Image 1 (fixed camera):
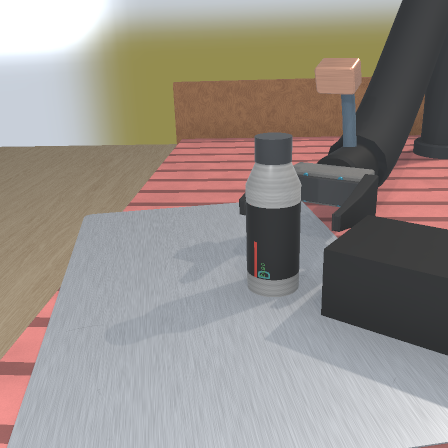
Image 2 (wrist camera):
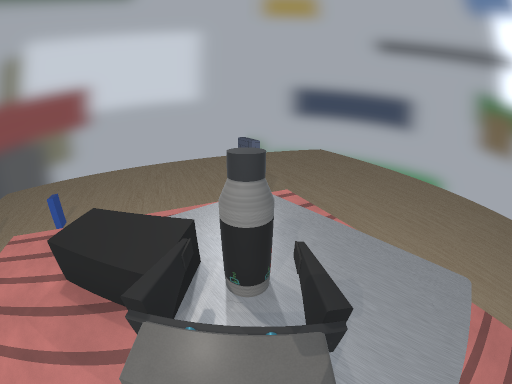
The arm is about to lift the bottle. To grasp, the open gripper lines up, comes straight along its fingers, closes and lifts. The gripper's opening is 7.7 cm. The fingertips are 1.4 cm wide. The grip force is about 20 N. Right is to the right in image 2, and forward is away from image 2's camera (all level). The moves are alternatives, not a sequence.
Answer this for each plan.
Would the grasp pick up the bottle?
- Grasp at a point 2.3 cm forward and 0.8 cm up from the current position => Yes
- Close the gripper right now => No
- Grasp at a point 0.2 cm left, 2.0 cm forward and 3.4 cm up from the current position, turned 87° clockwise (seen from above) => Yes
